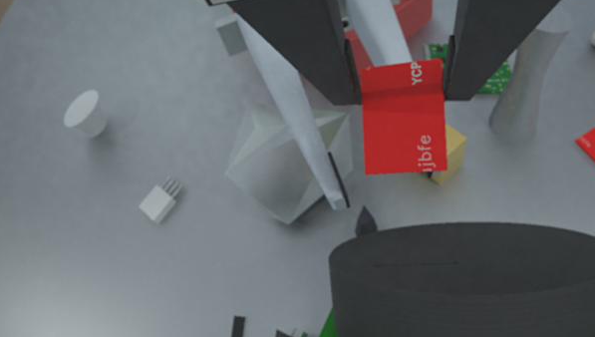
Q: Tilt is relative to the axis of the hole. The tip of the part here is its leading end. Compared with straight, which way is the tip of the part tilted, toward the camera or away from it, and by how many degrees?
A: Toward the camera, 4°

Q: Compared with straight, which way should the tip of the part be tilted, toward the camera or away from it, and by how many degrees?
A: Away from the camera, 4°

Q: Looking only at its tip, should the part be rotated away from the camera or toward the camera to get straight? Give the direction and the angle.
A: Away from the camera, 4°

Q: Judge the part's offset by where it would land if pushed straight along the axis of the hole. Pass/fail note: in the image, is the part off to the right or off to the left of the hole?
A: Off to the left
